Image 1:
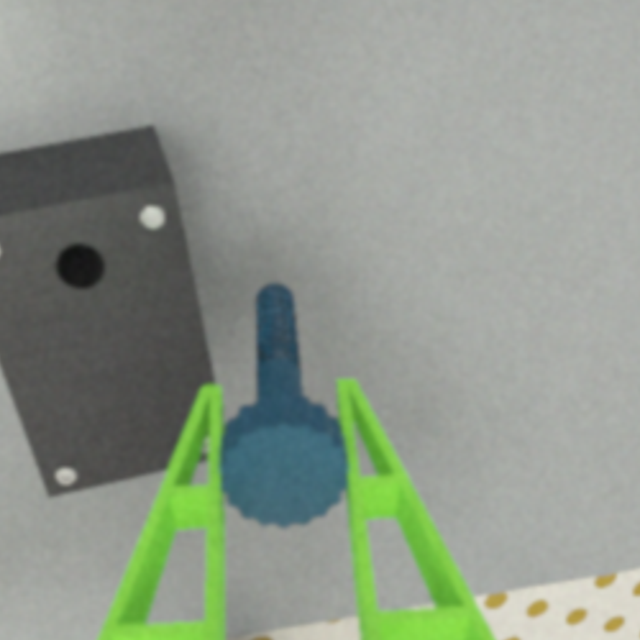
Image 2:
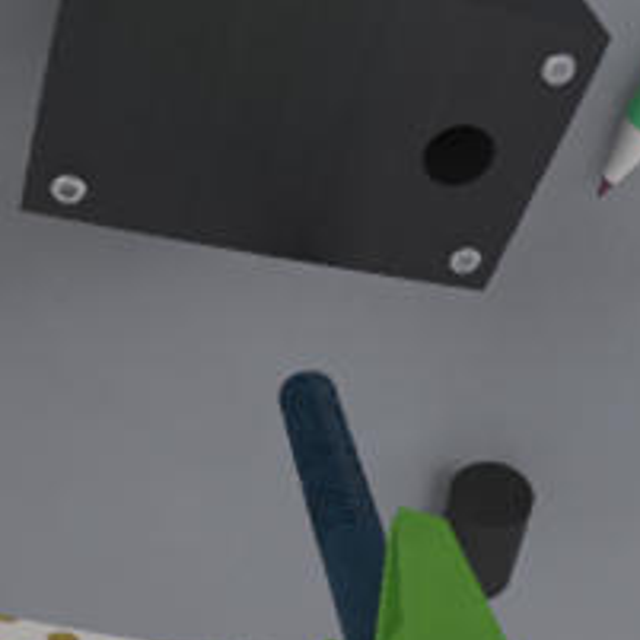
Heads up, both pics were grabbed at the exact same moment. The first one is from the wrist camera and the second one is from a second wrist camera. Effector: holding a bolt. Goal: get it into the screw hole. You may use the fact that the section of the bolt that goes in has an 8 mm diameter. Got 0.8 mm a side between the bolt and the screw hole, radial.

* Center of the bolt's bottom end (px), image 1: (275,300)
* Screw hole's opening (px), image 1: (80,266)
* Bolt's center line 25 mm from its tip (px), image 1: (278,364)
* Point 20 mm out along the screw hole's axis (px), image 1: (84,311)
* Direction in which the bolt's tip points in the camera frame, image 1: [-0.05, -0.59, 0.81]
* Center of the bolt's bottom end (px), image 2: (306,392)
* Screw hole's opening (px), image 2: (458,155)
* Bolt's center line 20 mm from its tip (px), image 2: (335,490)
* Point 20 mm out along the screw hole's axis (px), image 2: (497,256)
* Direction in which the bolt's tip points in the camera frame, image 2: [-0.23, -0.37, 0.90]
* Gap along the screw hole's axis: 10.0 mm
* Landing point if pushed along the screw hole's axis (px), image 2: (298,340)
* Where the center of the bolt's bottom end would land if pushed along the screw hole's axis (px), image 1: (265,279)
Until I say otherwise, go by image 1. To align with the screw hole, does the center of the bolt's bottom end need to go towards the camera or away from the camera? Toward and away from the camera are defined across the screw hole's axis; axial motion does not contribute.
Towards
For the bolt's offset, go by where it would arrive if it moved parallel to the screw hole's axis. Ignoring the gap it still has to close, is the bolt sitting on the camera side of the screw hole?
No
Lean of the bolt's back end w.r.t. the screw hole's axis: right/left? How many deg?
10 deg left
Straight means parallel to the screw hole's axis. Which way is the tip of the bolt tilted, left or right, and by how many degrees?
Right, 10 degrees
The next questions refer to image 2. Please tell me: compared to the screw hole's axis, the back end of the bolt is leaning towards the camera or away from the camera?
Towards
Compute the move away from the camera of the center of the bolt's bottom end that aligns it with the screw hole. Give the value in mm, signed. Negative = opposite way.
-25.3
